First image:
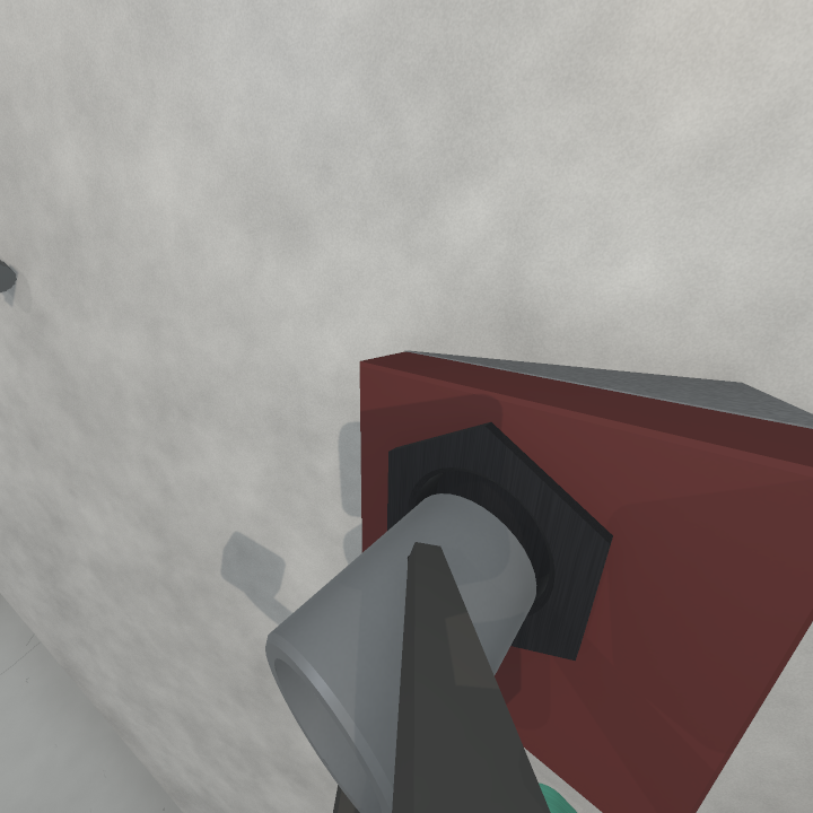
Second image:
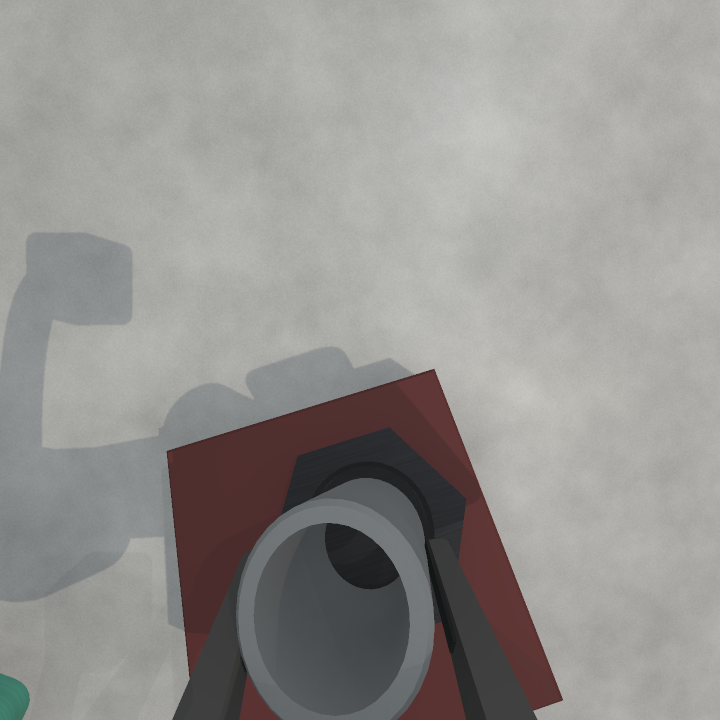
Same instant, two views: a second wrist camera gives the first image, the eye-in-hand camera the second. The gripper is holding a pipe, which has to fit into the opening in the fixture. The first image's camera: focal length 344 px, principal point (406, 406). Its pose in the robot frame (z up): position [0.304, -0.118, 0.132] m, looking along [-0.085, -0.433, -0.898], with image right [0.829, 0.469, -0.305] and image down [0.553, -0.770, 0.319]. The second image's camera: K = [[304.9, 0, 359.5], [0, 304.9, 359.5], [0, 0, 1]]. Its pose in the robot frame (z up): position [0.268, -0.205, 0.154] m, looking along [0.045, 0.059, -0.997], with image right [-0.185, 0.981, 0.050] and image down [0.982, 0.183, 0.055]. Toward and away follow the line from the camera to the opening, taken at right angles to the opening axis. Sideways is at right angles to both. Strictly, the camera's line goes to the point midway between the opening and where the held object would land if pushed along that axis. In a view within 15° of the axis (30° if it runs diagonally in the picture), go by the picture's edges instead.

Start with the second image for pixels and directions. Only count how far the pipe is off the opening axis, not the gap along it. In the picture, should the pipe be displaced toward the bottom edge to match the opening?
No
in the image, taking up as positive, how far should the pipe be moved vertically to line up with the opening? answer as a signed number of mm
+1.5 mm
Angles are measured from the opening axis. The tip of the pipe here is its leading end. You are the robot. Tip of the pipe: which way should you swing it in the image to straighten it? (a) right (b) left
b
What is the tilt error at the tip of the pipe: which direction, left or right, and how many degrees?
Right, 6°
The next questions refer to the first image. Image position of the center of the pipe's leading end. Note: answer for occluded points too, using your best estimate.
(467, 555)
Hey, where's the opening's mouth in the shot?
(470, 543)
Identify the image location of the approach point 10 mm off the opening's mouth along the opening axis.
(453, 563)
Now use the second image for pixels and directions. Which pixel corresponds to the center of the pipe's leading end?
(367, 538)
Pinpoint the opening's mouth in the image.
(368, 530)
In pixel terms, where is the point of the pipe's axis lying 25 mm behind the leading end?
(354, 563)
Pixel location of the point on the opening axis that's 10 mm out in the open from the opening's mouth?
(367, 537)
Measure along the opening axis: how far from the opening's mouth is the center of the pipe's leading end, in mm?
4.1 mm
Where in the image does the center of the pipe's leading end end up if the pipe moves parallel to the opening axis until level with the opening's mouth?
(367, 535)
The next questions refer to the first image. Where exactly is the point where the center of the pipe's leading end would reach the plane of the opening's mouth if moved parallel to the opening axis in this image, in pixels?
(474, 547)
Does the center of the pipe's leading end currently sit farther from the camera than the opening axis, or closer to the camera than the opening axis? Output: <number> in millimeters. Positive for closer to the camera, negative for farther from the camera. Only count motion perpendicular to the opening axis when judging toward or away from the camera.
0.0
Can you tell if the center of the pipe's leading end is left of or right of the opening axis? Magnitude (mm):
1.5 mm right
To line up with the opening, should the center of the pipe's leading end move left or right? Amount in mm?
1.5 mm left
